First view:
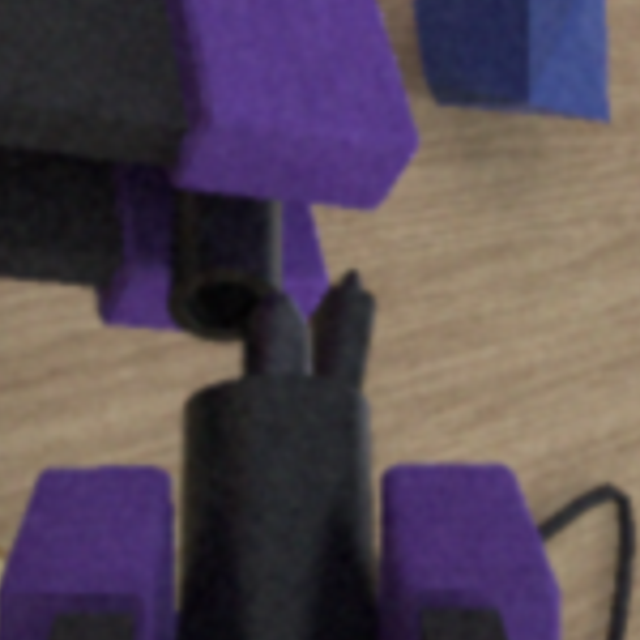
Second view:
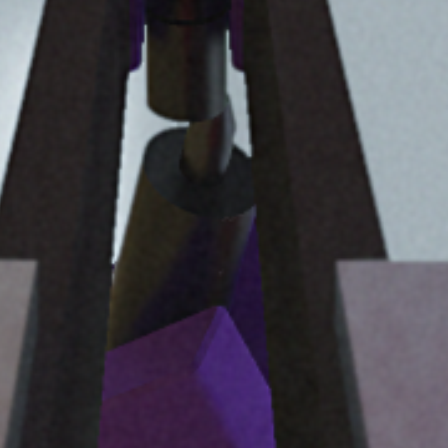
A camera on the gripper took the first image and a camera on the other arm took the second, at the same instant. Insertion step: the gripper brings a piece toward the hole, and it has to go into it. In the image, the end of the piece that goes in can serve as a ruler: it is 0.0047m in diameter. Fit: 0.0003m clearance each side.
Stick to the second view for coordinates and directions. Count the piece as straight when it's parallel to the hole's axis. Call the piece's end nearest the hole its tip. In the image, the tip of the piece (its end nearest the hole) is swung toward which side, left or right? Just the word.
right
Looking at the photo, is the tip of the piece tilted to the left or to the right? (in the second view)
To the right.
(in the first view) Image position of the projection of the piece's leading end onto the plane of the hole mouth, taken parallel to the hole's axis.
[275, 285]
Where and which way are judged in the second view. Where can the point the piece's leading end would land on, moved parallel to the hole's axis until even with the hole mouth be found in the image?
[220, 84]
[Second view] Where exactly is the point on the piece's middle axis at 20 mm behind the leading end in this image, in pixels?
[174, 279]
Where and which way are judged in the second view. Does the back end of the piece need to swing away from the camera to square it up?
No
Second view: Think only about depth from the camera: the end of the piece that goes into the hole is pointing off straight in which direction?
Toward the camera
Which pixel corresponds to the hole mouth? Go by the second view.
[186, 98]
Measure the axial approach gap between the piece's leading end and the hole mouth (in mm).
1.1 mm
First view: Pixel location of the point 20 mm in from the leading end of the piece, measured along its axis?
[277, 601]
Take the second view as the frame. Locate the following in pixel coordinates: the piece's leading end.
[220, 95]
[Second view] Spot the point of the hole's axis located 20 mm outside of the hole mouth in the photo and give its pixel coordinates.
[186, 306]
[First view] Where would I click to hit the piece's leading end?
[276, 298]
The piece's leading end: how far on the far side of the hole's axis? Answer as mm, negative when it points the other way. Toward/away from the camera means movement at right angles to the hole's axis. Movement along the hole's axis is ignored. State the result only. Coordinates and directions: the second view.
2.5
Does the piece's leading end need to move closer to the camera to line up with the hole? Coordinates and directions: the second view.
Yes
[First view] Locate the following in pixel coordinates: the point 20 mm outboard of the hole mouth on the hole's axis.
[221, 571]
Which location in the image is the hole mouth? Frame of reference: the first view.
[225, 307]
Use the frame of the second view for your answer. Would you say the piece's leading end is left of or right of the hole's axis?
Right
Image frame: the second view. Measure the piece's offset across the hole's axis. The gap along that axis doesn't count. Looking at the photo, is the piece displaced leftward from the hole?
No
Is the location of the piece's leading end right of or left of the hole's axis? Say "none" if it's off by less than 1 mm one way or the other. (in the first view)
Right
